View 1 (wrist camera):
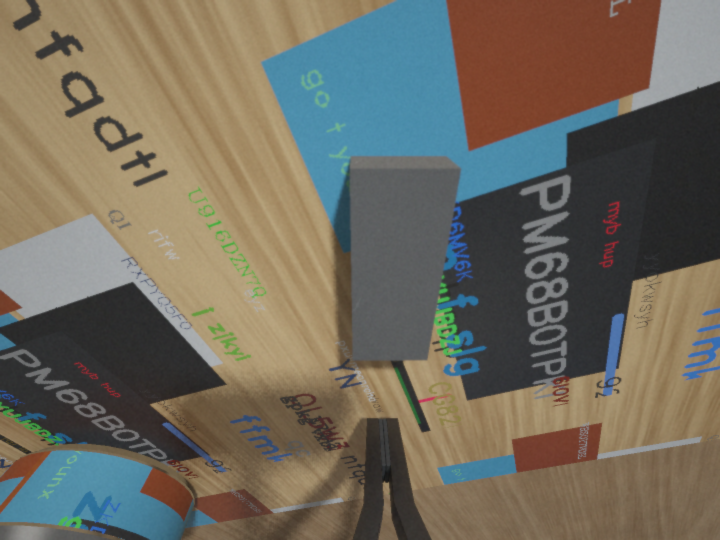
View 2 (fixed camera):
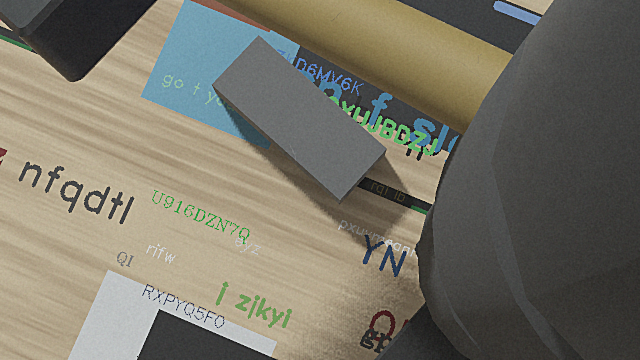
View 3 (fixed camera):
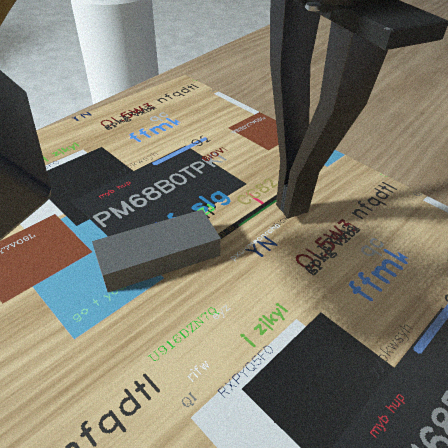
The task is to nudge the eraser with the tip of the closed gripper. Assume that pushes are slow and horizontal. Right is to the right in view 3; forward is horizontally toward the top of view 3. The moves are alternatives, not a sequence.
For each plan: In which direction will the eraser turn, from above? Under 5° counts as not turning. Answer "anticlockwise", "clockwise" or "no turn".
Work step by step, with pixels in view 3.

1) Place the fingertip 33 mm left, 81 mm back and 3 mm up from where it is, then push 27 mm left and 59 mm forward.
Center of mass: (157, 248)
Path: (234, 336) to (178, 231)
Looking along the push, its line passes 13 mm right of the center of mass.
Pushing on the right turns it counterclockwise.
Answer: anticlockwise

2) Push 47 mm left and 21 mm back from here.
Center of mass: (157, 248)
Path: (292, 208) to (205, 235)
The line of the push goes through the center of mass.
That leaves almost no lever to turn it.
Answer: no turn

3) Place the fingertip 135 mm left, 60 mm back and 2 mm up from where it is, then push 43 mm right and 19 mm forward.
Center of mass: (157, 248)
Path: (1, 291) to (109, 260)
The line of the push goes through the center of mass.
That leaves almost no lever to turn it.
Answer: no turn

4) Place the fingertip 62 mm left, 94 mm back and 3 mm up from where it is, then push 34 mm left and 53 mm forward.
Center of mass: (157, 248)
Path: (157, 366) to (97, 260)
Looking along the push, its line passes 28 mm left of the center of mass.
Pushing on the left turns it clockwise.
Answer: clockwise

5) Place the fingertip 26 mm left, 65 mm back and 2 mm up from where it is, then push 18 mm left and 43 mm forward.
Center of mass: (157, 248)
Path: (249, 304) to (210, 234)
Looking along the push, its line passes 27 mm right of the center of mass.
Pushing on the right turns it counterclockwise.
Answer: anticlockwise
